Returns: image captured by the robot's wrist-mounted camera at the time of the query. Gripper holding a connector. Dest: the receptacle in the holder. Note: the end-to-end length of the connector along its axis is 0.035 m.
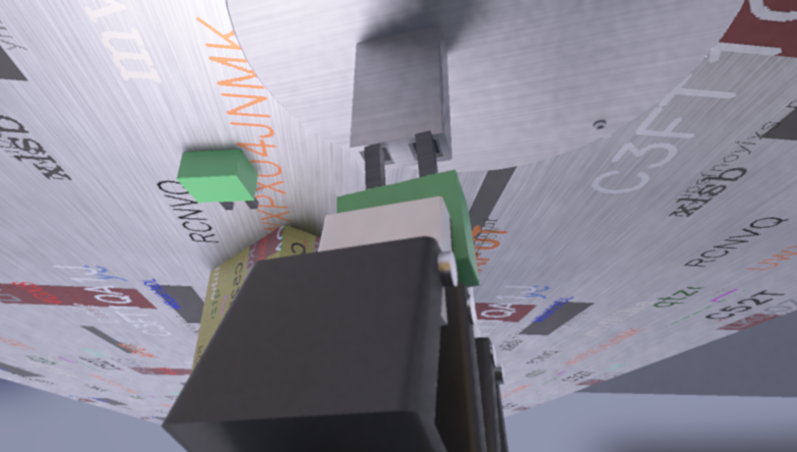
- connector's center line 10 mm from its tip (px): (401, 179)
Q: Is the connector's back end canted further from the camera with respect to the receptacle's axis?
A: no
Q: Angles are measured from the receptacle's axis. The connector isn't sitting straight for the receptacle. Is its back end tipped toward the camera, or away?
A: Toward
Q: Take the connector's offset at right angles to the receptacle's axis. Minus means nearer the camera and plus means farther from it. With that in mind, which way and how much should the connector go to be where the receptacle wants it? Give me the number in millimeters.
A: +5 mm
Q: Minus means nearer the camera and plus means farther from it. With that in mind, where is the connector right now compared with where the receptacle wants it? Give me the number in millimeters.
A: -5 mm
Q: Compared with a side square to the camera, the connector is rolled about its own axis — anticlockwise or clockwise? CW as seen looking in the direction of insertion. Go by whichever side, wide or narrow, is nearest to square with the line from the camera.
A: anticlockwise
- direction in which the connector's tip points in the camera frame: [-0.07, -0.86, 0.50]
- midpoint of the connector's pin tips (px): (399, 143)
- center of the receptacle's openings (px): (401, 154)
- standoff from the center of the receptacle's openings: 1 mm
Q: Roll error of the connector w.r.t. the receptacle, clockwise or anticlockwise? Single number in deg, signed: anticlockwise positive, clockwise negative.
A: 1
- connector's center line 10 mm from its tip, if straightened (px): (398, 180)
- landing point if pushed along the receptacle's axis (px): (399, 140)
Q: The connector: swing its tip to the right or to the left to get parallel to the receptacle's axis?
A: right
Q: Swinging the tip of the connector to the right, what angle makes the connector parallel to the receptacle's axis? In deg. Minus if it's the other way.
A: 4
